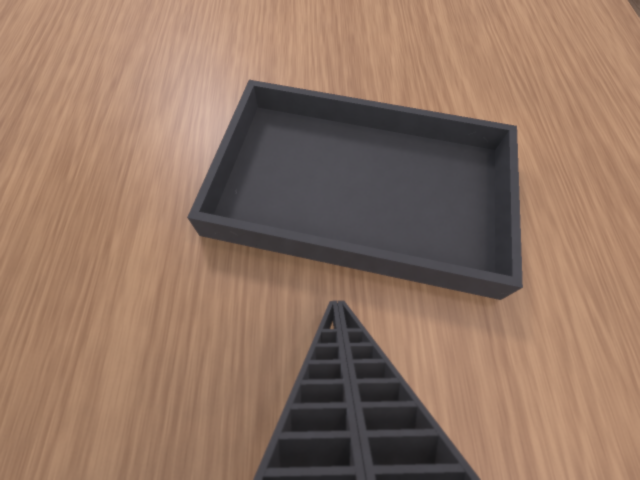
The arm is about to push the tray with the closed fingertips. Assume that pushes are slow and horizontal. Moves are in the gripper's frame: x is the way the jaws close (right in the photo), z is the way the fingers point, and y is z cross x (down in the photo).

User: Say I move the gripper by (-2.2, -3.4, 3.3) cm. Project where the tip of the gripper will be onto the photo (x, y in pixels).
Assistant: (285, 211)

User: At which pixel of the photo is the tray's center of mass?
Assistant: (361, 183)

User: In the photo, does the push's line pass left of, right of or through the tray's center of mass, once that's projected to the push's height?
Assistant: Left of it

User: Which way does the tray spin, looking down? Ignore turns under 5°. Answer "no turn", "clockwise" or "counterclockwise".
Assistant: clockwise
